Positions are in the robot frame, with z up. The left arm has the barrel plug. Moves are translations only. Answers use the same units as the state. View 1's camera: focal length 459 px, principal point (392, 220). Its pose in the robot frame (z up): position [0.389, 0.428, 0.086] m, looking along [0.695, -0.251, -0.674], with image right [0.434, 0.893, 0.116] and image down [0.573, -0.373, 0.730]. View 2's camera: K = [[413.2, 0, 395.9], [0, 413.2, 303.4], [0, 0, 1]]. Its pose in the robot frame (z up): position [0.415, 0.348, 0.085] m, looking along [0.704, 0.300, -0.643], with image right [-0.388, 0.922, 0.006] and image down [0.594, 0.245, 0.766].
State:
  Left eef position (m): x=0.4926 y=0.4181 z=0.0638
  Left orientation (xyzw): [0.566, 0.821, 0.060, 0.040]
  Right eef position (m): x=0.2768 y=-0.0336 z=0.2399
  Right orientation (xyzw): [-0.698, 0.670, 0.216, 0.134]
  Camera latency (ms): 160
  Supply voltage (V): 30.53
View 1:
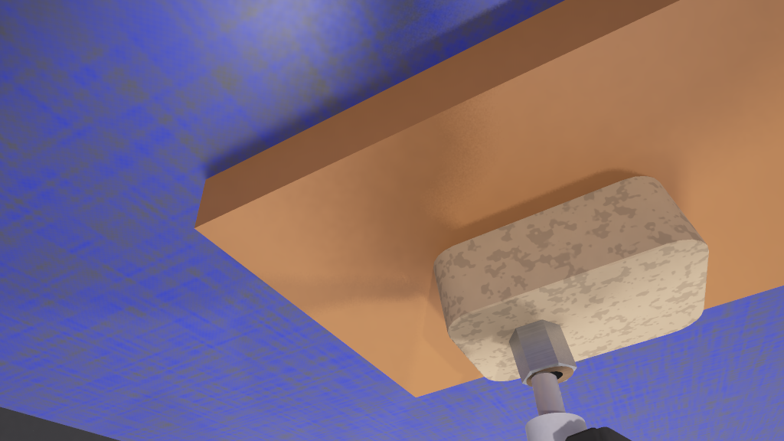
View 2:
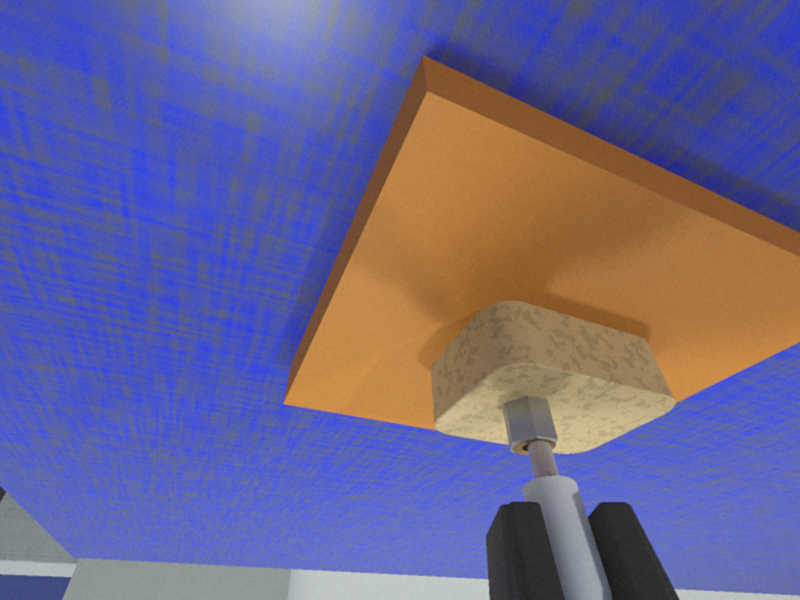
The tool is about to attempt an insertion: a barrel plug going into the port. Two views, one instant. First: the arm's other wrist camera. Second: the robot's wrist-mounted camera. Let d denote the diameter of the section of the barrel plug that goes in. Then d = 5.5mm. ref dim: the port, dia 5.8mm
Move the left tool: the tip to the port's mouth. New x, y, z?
x=0.4956 y=0.4192 z=0.0633
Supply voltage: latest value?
30.53 V
